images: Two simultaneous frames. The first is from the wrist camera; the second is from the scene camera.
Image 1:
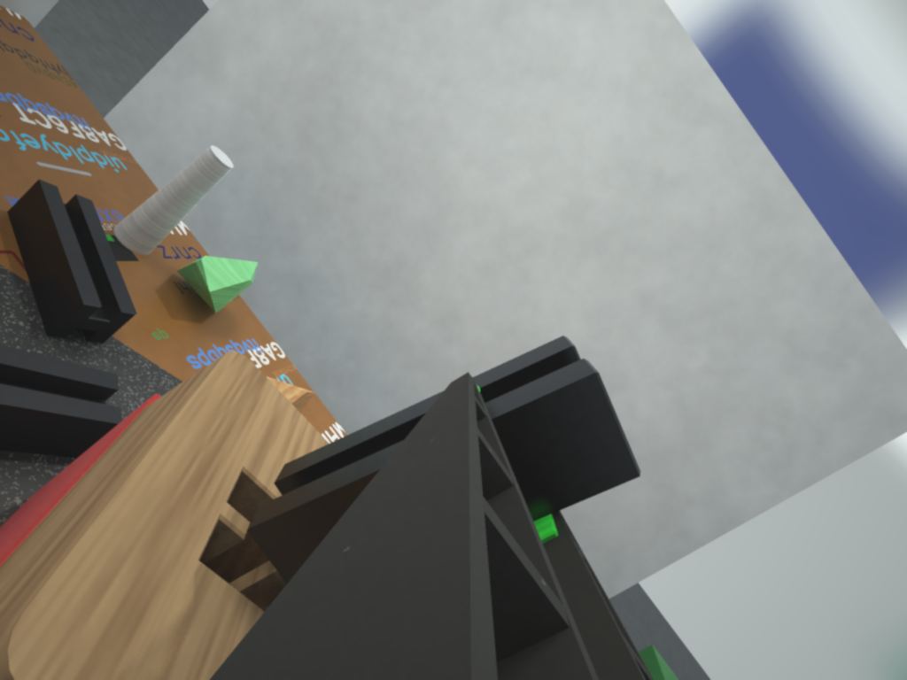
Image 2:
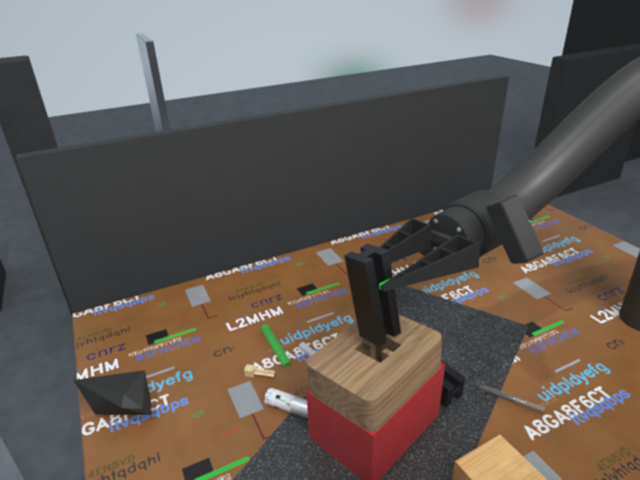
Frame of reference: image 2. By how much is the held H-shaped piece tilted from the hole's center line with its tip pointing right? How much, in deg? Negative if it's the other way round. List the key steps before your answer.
Tip at (380, 335)
50 mm back along its center line: (373, 296)
If it were straight, that would be at (378, 297)
The difference has a component of 4.8 px left
At about 0.94 px/mm, that's 4.8 / 0.94 = 5.1 mm
Its tail end leans asin(5.1 / 50) = 6° that way, so its tip points right
=> 6

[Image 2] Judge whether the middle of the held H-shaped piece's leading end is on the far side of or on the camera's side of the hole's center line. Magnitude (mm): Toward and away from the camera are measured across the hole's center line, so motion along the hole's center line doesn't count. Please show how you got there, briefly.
Image 2: tip at (380, 335), hole at (377, 346)
Image 1: tip at (294, 535), hole at (267, 545)
Let g be the gap along the axis, d the offset away from image 2's camera, and s the offset to the right in image 2
s ≈ 3.6 mm
In image 2 it looks 12.0 mm out along the axis: 0.77 g + 0.64 d = 12.0
In image 1 it looks 1.6 mm across the axis (down is positive): 0.96 d - 0.29 s = 1.6
Solving: g = 13.3 mm, d = 2.8 mm
=> Far side, 2.8 mm

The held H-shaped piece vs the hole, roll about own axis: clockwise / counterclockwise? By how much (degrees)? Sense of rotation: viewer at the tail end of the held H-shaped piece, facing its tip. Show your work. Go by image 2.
Across its tip, its midline runs from (369, 341) to (390, 328)
Matched to the hole, that would run from (371, 342) to (388, 328)
So it's rolled about 8° clockwise
=> Clockwise, 8°

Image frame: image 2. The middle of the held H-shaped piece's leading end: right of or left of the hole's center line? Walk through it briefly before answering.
Tip at (380, 335), hole at (377, 346)
Gap along the axis ≈ 13.3 mm
Pushed straight in, it lands at (380, 344)
Its miss has a component of 3.2 px right
Scale that way ≈ 0.9 px/mm
Offset = 3.2 / 0.9 = 3.6 mm
=> Right

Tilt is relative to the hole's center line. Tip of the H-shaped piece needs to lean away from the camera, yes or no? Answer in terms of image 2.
Yes

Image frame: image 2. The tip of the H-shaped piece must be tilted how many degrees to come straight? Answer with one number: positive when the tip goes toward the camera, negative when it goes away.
-4°
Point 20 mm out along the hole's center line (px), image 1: (316, 516)
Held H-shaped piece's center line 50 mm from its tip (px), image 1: (438, 471)
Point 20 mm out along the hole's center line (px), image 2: (376, 331)
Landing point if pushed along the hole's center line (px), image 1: (261, 554)
